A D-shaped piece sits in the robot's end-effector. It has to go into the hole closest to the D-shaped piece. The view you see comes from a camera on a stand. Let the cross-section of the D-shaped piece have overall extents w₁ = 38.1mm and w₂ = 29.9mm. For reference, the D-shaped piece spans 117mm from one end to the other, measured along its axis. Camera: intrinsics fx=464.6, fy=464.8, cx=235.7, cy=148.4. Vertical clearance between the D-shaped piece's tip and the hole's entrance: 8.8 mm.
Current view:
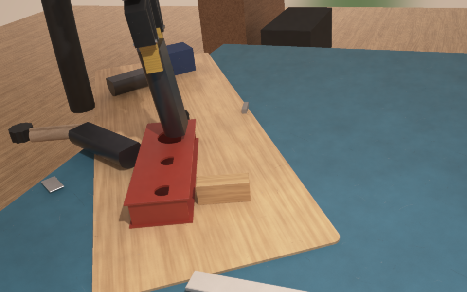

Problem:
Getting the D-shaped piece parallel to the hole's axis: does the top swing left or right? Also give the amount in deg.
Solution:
Right, 7°
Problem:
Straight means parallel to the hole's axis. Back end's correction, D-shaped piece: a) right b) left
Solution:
a
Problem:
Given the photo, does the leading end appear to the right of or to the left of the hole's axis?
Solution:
Right
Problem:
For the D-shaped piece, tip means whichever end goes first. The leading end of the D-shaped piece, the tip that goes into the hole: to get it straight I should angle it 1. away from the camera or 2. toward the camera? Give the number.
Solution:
2
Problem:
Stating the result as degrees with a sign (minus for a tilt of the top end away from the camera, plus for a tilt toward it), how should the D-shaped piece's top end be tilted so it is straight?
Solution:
-4°
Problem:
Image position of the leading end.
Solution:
(178, 129)
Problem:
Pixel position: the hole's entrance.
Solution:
(172, 136)
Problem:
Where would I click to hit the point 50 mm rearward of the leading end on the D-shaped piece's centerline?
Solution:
(168, 95)
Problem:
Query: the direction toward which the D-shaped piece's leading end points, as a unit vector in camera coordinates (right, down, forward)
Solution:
[0.19, 0.81, 0.56]
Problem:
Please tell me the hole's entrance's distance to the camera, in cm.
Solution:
60.9 cm
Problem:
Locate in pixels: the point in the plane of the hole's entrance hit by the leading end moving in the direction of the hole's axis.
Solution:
(179, 135)
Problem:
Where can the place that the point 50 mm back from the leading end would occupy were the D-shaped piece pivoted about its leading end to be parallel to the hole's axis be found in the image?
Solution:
(172, 93)
